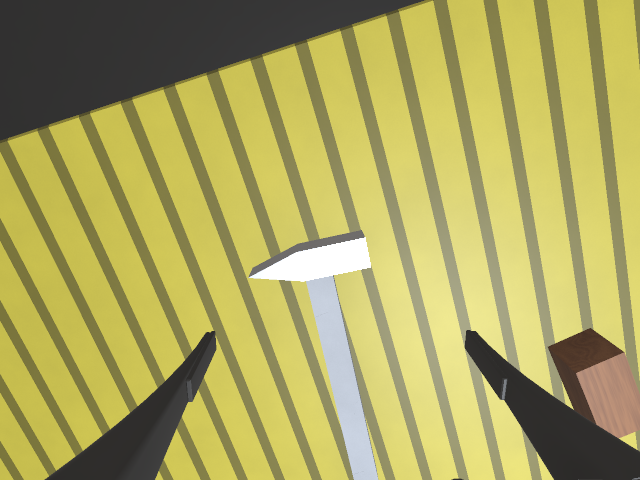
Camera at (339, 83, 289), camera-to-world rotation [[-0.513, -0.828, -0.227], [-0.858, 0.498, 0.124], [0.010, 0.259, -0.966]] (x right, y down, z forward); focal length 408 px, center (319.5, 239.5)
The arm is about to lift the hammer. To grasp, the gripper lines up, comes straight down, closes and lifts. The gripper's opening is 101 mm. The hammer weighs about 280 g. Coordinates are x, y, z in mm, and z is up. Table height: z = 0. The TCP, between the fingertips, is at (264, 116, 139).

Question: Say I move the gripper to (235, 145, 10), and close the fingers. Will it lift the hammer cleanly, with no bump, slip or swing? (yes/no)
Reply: yes

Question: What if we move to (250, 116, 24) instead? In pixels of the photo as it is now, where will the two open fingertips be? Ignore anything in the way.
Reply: (267, 271) and (414, 271)

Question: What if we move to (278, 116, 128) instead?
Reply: (203, 300) and (440, 299)
